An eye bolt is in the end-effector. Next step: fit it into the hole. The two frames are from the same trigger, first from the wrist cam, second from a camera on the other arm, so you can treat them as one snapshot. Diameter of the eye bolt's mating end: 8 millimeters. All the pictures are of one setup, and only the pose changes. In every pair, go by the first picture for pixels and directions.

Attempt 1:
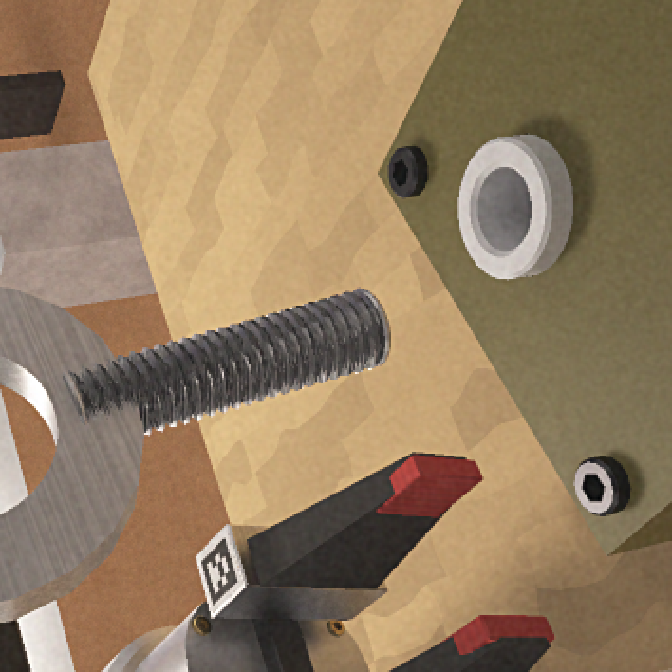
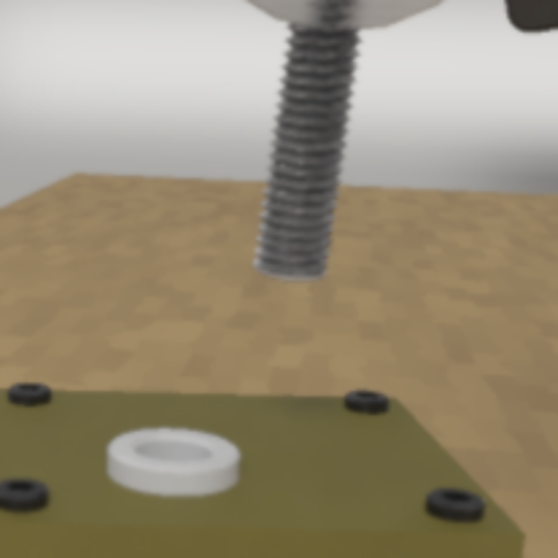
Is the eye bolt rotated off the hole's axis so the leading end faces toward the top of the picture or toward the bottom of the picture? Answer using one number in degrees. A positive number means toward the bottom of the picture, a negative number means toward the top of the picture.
-6

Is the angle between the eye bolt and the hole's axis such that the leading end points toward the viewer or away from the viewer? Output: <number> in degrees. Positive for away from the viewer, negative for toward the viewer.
-4
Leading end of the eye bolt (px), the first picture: [370, 326]

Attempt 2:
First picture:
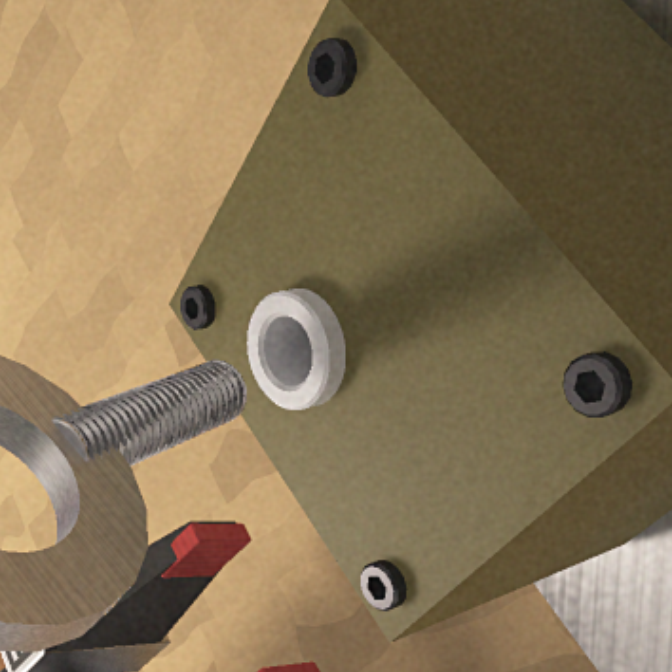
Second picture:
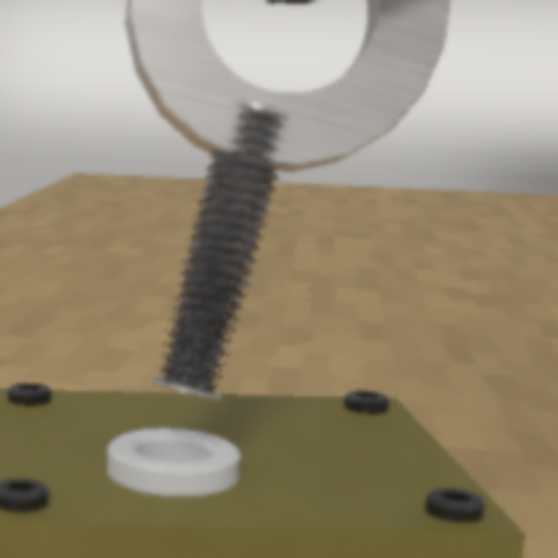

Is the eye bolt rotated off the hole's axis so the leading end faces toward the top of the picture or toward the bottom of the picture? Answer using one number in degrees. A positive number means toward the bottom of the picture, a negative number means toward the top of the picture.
-4

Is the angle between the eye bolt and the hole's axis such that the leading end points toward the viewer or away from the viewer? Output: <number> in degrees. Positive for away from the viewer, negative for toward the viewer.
18
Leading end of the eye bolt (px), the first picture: [220, 390]

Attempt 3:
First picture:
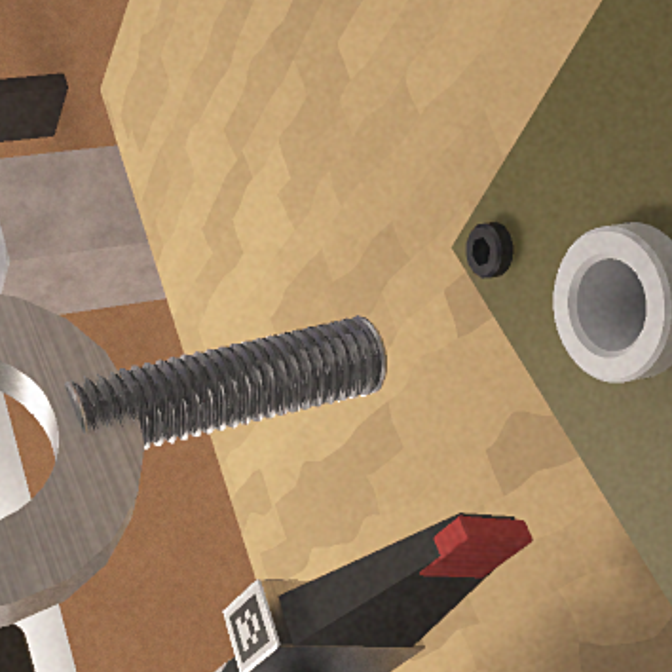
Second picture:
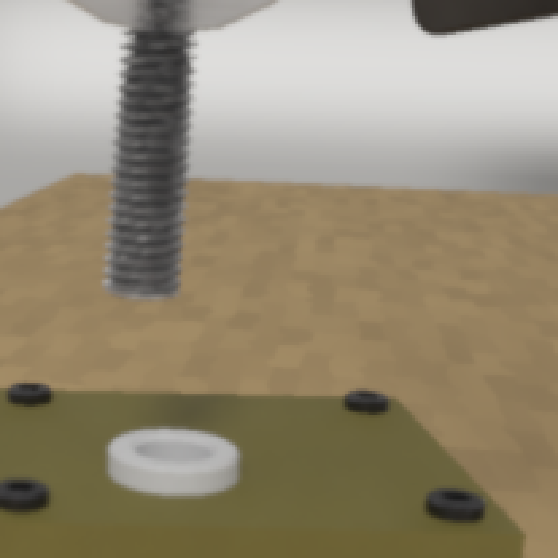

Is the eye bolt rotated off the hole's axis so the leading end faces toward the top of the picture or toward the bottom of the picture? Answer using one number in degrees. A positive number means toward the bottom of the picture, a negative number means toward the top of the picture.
-3

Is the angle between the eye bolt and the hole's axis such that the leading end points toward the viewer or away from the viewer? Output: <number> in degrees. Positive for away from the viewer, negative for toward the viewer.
-2
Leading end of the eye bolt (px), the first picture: [367, 354]

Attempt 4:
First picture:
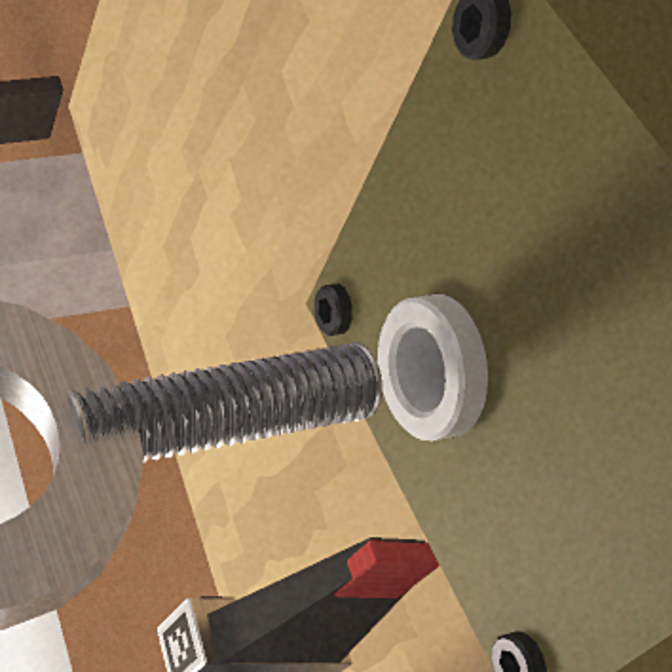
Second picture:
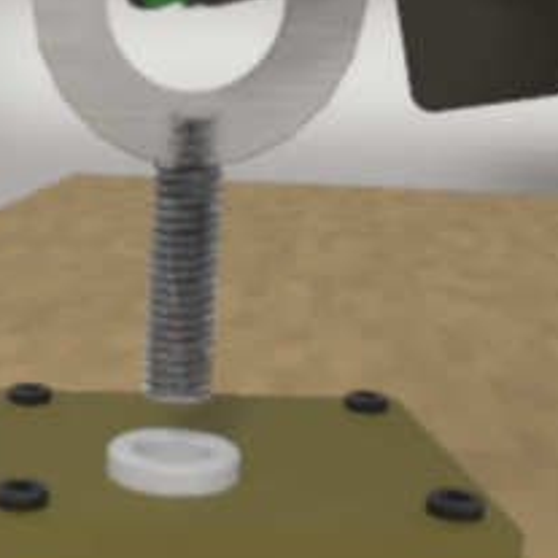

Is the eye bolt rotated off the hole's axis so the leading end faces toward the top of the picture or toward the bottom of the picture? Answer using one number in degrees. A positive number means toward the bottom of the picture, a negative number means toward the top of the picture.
0

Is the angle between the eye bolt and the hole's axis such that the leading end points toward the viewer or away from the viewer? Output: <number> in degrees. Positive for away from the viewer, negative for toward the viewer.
0
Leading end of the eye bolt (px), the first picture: [362, 380]
